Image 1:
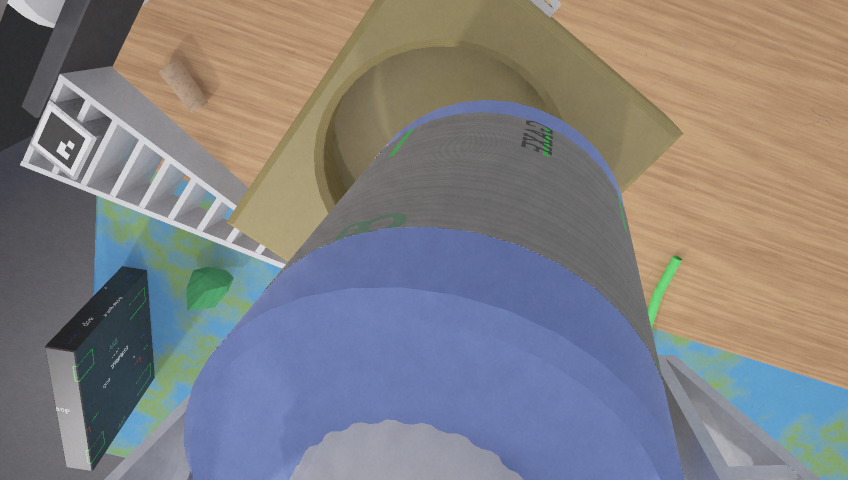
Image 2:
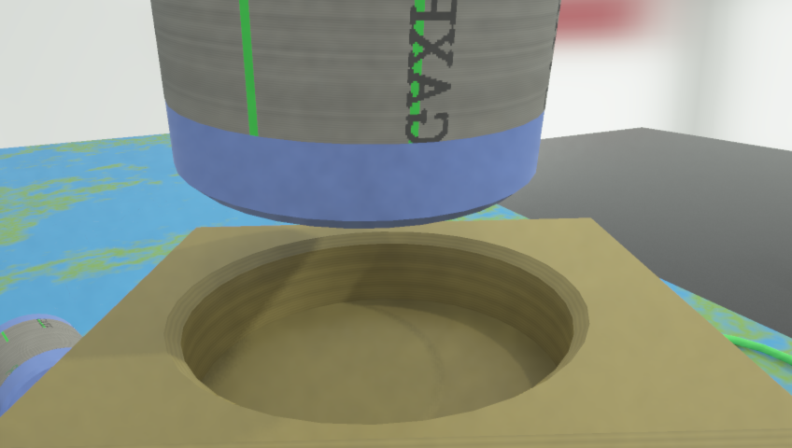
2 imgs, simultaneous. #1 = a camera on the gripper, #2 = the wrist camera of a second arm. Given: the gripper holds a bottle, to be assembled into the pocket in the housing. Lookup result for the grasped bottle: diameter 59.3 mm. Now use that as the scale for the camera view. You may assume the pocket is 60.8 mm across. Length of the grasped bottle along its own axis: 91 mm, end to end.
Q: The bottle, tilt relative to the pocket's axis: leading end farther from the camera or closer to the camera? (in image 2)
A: farther
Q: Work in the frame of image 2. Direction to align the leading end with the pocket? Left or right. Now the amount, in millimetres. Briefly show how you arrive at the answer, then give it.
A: Leading end at (359, 158), pocket at (378, 295)
Gap along the axis ≈ 20.0 mm
Pushed straight in, it lands at (363, 266)
Its miss has a component of 13.5 px left
Scale that way ≈ 5.82 px/mm
Offset = 13.5 / 5.82 = 2.3 mm
So: right, 2.3 mm
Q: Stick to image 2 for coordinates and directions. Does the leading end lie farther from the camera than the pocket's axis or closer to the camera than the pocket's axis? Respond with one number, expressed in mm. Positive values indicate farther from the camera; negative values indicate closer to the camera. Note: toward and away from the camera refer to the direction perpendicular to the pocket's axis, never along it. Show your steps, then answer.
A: Image 2: leading end at (359, 158), pocket at (378, 295)
Image 1: leading end at (488, 227), pocket at (440, 171)
Let g be the gap along the axis, d the offset away from image 2's camera, and s the offset to the right in image 2
s ≈ -2.3 mm
In image 2 it looks 23.5 mm out along the axis: 0.91 g + 0.42 d + 0.01 s = 23.5
In image 1 it looks 12.3 mm across the axis (right is positive): 0.87 d - 0.49 s = 12.3
Solving: g = 19.9 mm, d = 12.8 mm
So: 12.8
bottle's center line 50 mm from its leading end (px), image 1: (454, 363)
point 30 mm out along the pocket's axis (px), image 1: (434, 225)
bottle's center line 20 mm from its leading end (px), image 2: (359, 36)
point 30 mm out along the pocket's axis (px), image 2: (372, 107)
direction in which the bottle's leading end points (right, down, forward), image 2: [-0.03, 0.90, 0.43]
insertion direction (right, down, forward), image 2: [0.02, 0.95, 0.31]
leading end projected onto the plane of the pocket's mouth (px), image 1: (486, 191)
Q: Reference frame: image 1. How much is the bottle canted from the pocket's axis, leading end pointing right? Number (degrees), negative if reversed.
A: 8
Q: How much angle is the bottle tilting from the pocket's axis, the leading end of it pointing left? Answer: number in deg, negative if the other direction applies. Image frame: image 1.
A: -8
